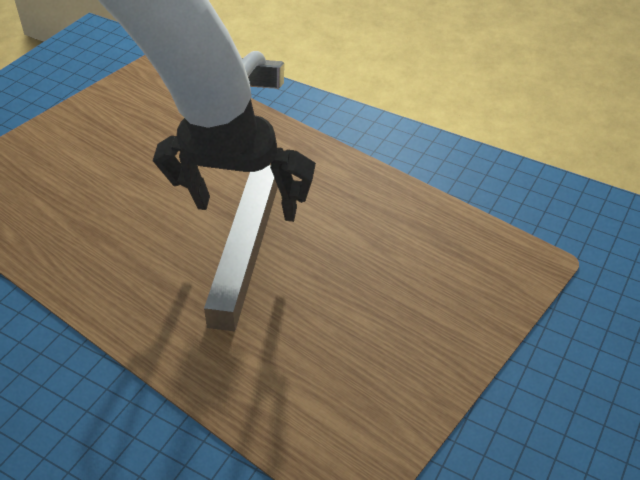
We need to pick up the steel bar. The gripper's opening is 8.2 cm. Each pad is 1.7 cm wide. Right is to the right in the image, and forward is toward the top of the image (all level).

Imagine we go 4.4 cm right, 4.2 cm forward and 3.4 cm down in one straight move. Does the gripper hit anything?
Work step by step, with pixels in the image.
Path of the gripper's tip: (247, 208) to (292, 205)
Height above the table: 5.0 cm to 1.6 cm
After 4.8 cm, a finger hits the steel bar at (242, 195).
Answer: Yes.
